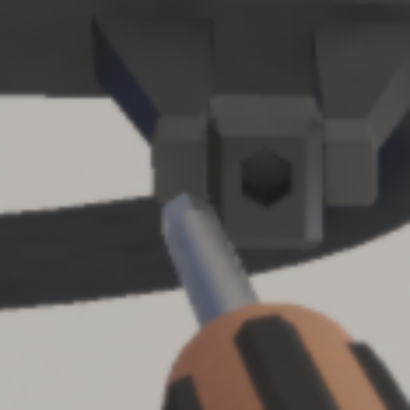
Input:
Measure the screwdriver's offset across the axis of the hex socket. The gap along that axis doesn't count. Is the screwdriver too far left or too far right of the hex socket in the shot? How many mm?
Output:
Left, 10.8 mm
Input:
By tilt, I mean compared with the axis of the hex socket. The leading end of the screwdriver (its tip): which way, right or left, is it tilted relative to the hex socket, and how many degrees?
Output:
Left, 9°
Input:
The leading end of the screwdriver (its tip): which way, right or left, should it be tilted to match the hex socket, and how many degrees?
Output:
Right, 9°
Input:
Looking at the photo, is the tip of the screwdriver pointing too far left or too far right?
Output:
It's pointing too far left.
